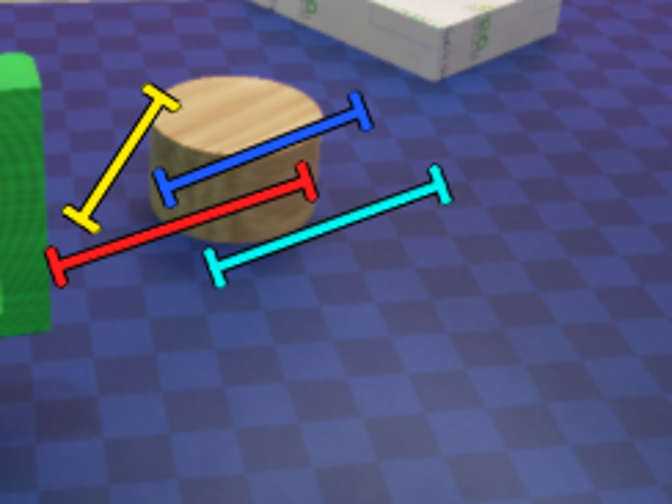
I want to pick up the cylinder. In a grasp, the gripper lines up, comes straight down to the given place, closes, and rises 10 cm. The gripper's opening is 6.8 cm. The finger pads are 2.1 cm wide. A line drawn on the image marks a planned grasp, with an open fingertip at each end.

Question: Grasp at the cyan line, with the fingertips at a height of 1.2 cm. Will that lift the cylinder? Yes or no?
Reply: No
